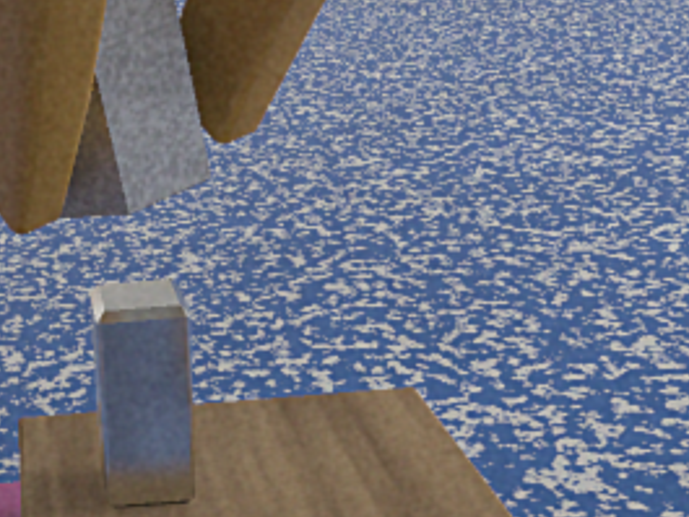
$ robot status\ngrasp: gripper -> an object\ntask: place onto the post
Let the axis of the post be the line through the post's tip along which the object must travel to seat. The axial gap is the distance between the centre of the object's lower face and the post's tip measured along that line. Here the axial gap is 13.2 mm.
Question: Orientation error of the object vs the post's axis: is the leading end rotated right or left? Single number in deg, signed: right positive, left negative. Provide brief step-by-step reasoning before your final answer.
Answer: Leading end at (123, 185)
10 mm back along its center line: (107, 117)
If it were straight, that would be at (120, 115)
The difference has a component of 12.7 px left
At about 7.35 px/mm, that's 12.7 / 7.35 = 1.7 mm
Its top leans asin(1.7 / 10) = 10° that way, so its leading end points right
Final answer: +10
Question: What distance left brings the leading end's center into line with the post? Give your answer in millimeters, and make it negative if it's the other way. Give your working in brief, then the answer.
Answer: Leading end at (123, 185), post at (138, 294)
Gap along the axis ≈ 13.2 mm
Pushed straight on, it lands at (128, 272)
Its miss has a component of 8.8 px left
Scale that way ≈ 7.14 px/mm
Offset = 8.8 / 7.14 = 1.2 mm
Final answer: -1.2
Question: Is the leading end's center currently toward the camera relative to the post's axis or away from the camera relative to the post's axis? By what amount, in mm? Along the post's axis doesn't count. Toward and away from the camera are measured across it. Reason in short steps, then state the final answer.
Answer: Leading end at (123, 185), post at (138, 294)
Gap along the axis ≈ 13.2 mm
Pushed straight on, it lands at (128, 272)
Its miss has a component of 22.1 px away from the camera
Scale that way ≈ 2.52 px/mm
Offset = 22.1 / 2.52 = 8.8 mm
Final answer: away, 8.8 mm
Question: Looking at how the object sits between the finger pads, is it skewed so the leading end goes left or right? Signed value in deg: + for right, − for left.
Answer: 0
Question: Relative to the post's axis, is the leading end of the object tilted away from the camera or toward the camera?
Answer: away
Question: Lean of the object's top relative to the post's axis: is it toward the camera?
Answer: yes
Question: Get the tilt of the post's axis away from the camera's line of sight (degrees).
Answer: 69°
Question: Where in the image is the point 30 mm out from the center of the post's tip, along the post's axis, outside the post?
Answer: (128, 76)
